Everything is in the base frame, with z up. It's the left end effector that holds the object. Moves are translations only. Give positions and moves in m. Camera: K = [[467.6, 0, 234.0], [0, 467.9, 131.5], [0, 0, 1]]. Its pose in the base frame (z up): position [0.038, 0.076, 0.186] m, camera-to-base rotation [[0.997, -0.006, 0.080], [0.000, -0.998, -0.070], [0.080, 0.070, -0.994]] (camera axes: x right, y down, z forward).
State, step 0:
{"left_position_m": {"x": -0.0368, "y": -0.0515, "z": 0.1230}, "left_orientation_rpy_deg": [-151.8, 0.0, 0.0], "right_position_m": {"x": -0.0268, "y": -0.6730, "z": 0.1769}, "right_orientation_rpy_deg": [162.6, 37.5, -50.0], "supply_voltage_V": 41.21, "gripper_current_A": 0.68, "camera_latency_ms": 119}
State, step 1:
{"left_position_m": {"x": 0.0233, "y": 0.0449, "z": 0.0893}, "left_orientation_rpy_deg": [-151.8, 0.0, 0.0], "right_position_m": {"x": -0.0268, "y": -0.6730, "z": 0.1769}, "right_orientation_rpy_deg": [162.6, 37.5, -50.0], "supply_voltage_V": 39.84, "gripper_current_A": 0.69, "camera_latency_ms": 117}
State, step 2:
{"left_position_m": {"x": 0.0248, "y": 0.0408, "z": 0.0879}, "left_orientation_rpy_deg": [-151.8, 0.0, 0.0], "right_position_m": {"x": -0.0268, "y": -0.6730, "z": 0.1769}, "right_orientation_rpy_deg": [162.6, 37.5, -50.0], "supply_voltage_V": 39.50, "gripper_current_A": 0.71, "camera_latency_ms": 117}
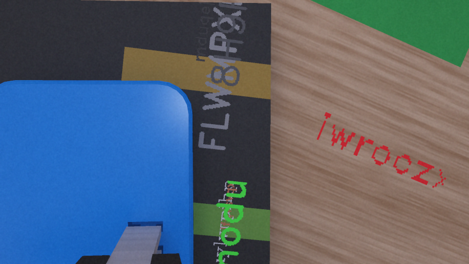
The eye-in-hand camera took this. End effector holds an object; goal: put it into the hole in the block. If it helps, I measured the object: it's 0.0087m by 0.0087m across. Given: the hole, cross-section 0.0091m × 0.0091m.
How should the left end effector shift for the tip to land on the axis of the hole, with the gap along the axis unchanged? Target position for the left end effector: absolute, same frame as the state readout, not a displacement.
{"x": 0.0248, "y": 0.0409, "z": 0.0879}

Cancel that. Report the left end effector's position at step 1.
{"x": 0.0233, "y": 0.0449, "z": 0.0893}

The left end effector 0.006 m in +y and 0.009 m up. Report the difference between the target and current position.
{"x": 0.0000, "y": 0.0060, "z": 0.0090}
